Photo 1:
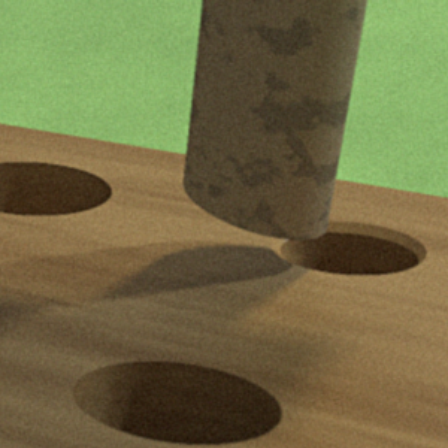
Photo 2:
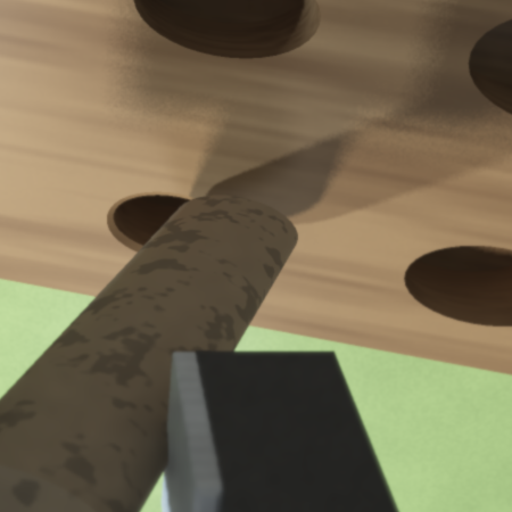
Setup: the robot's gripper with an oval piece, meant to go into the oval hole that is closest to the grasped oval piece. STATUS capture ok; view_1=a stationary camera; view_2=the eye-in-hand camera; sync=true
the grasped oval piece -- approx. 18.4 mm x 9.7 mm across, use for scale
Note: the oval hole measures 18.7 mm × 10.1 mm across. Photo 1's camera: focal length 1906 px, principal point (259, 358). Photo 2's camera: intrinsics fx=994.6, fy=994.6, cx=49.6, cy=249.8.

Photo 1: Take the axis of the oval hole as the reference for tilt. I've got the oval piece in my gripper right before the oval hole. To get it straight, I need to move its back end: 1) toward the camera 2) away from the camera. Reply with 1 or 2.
2

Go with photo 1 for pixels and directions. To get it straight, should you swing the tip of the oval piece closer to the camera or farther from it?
closer
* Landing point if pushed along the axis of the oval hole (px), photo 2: (232, 204)

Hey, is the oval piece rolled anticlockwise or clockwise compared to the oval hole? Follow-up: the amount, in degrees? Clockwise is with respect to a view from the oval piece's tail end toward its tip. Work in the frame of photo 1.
Anticlockwise, 9 degrees

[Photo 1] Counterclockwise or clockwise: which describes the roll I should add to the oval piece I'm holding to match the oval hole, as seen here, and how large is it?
Clockwise, 9°.
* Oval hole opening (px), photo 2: (171, 227)
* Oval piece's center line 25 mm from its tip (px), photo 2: (184, 295)
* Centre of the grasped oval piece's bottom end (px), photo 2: (235, 227)
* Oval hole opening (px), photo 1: (347, 247)
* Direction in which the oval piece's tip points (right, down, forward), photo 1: [-0.11, 0.71, 0.70]

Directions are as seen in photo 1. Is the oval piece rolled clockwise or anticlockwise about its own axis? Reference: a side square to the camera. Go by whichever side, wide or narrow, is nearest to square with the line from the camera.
Clockwise
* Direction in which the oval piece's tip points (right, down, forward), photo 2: [0.41, -0.36, 0.84]
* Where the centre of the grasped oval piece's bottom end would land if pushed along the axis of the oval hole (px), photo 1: (263, 259)
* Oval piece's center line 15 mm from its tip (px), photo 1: (269, 102)
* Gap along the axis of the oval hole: 7 mm

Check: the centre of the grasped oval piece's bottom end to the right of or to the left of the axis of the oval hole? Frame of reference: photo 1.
Left

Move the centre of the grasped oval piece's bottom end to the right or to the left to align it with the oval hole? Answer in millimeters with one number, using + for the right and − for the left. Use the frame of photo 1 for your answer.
+10
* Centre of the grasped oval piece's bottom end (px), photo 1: (254, 204)
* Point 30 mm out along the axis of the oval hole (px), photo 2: (172, 336)

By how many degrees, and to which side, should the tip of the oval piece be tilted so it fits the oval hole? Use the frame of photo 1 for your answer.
14° to the right

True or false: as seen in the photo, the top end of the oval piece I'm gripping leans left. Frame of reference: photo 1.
False
